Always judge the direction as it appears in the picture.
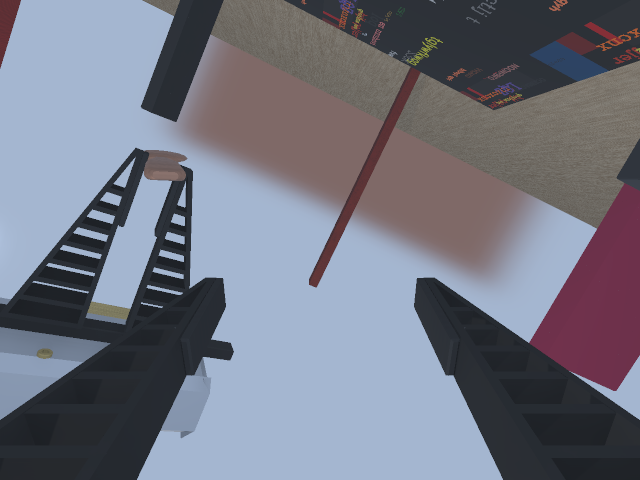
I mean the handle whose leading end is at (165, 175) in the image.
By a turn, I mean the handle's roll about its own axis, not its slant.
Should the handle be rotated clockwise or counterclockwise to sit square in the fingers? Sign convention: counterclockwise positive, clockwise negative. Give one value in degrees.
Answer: -19
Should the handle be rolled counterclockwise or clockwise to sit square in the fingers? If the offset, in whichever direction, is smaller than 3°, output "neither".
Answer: Clockwise
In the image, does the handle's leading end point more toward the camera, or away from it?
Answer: Toward
